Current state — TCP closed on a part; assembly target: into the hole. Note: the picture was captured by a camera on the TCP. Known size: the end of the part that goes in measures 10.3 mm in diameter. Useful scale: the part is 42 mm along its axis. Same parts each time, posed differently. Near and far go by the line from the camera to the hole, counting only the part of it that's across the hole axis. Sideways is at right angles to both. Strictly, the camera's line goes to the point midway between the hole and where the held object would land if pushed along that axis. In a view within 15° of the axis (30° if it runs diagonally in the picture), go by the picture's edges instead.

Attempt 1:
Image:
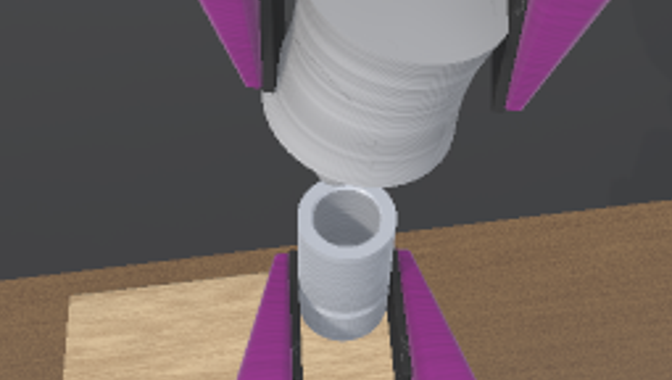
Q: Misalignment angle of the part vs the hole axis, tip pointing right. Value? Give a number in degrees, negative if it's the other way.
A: -11

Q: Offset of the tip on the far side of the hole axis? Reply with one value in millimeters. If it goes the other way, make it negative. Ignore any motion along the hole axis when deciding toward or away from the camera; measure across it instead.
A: 0

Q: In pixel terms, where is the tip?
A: [335, 168]

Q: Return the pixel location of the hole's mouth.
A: [347, 216]

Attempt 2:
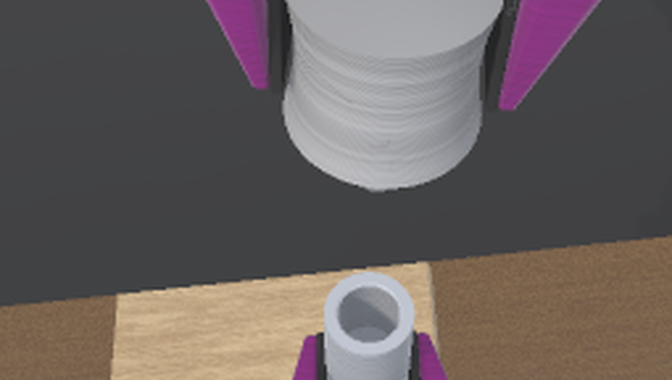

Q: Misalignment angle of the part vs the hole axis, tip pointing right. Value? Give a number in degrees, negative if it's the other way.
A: -2

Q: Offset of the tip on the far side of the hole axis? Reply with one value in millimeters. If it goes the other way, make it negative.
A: 4

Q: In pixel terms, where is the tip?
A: [376, 174]

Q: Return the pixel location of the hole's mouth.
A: [369, 312]

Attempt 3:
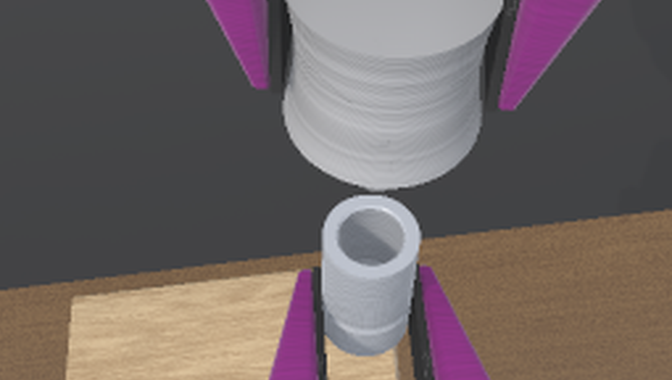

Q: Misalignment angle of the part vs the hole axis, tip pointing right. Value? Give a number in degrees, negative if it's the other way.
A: 0

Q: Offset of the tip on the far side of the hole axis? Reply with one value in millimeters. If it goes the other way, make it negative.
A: 0

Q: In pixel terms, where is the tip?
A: [376, 174]

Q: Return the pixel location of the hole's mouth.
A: [371, 235]

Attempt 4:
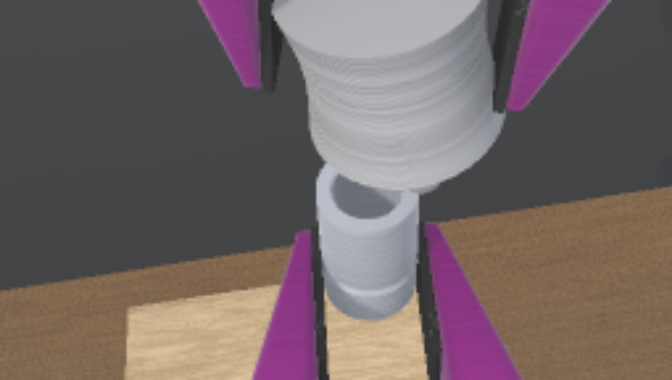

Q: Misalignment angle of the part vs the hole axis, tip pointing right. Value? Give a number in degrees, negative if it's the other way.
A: 8

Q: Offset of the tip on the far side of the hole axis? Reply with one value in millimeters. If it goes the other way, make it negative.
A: 0

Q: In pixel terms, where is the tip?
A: [421, 176]

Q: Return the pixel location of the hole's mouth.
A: [367, 187]

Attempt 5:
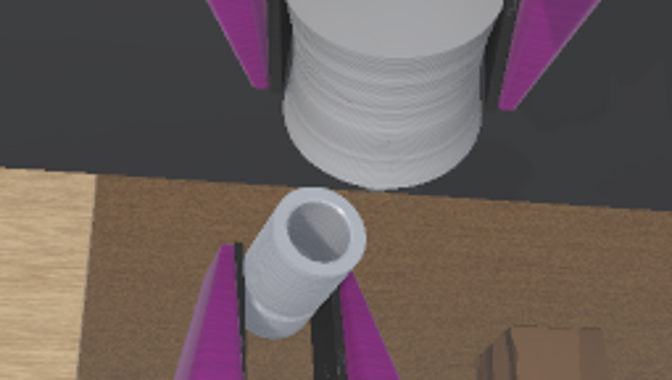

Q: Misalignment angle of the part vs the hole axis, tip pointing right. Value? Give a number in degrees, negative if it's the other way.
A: 19

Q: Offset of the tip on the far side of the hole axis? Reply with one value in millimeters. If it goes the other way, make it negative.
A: 2

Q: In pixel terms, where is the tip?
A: [376, 174]

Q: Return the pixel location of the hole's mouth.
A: [320, 230]

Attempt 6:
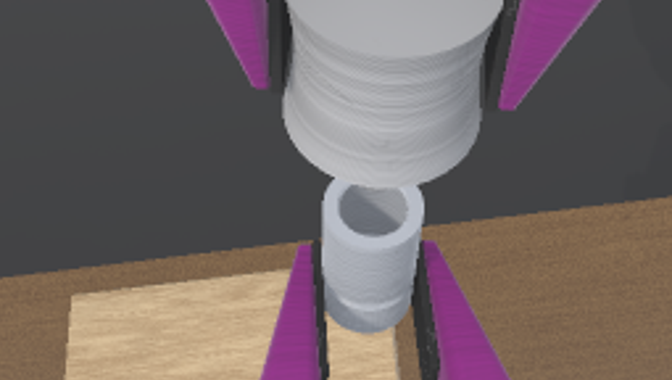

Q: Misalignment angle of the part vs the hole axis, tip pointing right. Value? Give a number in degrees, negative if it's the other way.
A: 0

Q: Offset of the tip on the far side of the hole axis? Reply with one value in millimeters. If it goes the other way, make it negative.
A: 0

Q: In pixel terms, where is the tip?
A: [375, 174]

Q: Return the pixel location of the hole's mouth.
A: [373, 205]

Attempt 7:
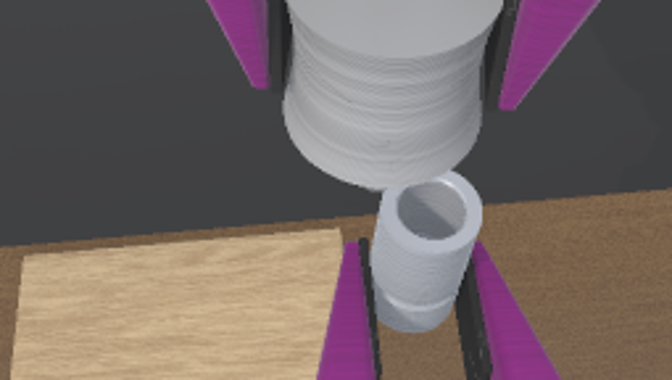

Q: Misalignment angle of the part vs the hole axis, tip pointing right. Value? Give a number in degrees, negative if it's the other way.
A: 4

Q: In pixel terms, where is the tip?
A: [376, 174]

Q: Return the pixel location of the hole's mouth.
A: [432, 207]

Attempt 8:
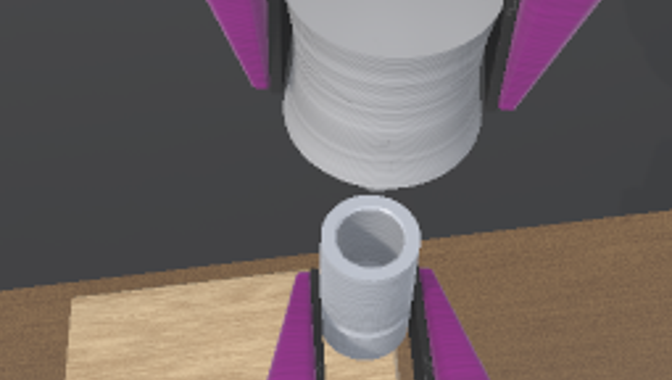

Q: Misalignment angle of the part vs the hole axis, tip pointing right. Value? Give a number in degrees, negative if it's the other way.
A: 0

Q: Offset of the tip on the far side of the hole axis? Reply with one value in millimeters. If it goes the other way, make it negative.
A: 2

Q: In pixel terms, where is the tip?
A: [376, 174]

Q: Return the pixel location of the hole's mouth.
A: [370, 236]
